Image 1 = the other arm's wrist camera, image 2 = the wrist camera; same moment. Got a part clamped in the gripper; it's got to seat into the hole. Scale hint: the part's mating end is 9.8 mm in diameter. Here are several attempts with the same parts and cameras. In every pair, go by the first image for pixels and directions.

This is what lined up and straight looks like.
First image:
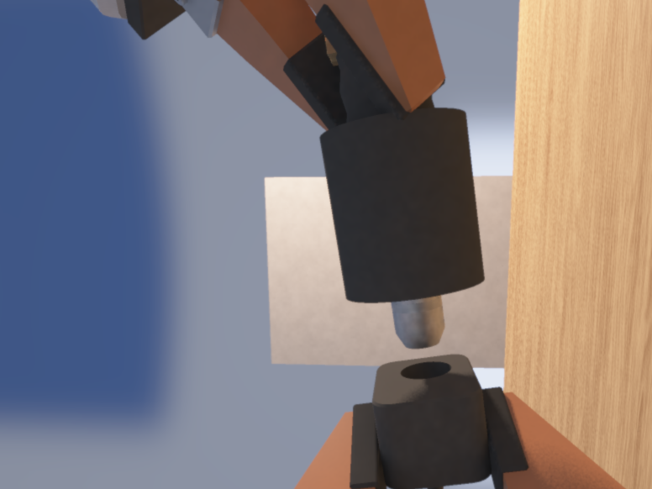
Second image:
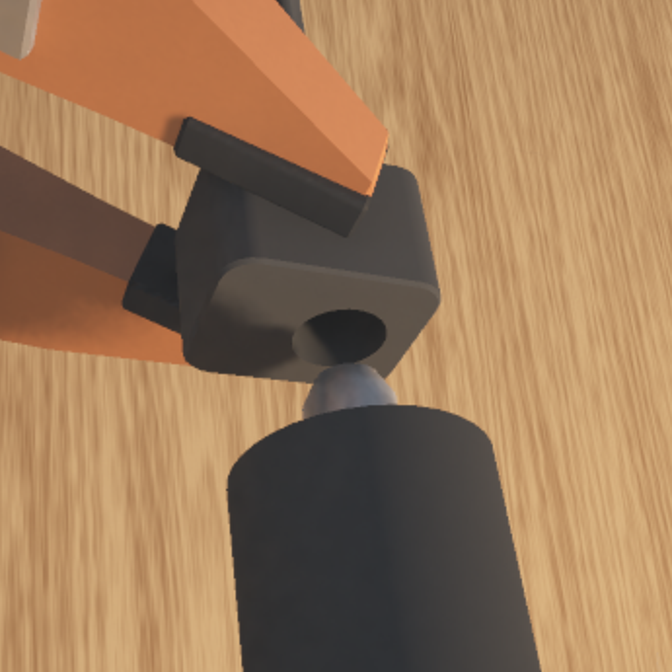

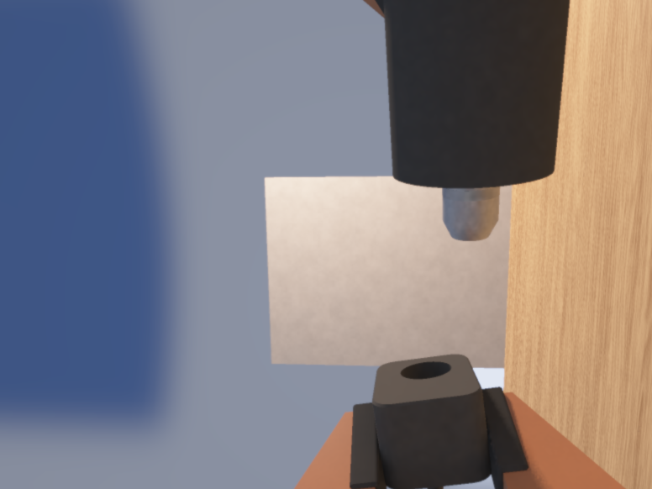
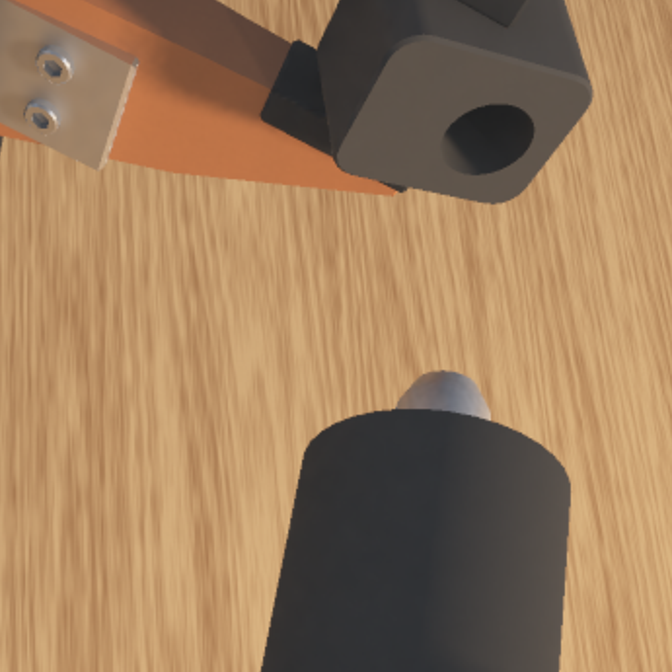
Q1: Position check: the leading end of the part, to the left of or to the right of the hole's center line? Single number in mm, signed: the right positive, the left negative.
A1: 11.4
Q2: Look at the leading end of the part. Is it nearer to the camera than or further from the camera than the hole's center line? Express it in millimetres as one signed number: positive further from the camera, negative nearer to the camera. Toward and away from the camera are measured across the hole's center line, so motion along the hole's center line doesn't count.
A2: -3.1
